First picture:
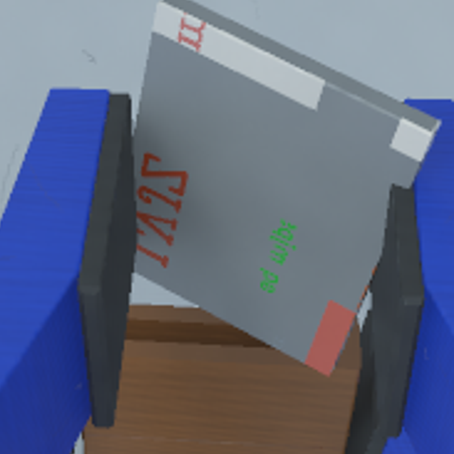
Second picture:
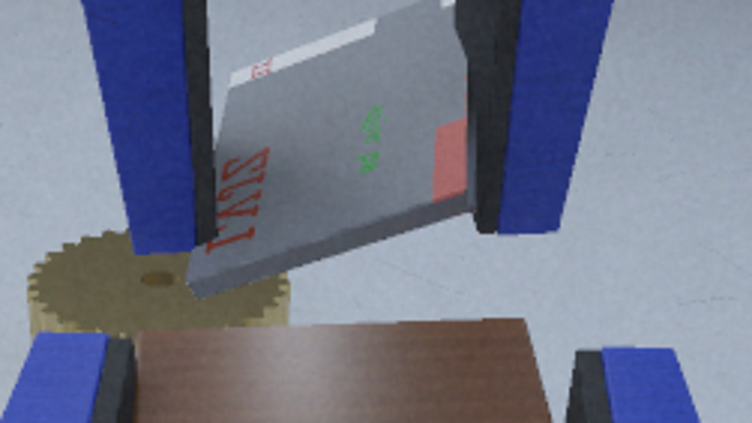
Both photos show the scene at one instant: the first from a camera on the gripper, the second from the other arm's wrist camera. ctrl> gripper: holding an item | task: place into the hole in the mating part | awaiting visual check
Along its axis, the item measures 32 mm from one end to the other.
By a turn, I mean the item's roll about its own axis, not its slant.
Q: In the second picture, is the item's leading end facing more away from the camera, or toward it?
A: Toward
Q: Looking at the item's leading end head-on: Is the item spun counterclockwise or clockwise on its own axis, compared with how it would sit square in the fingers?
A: Counterclockwise
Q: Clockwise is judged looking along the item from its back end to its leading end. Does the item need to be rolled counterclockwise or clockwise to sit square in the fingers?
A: Counterclockwise
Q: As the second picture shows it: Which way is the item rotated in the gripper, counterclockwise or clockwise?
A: Counterclockwise
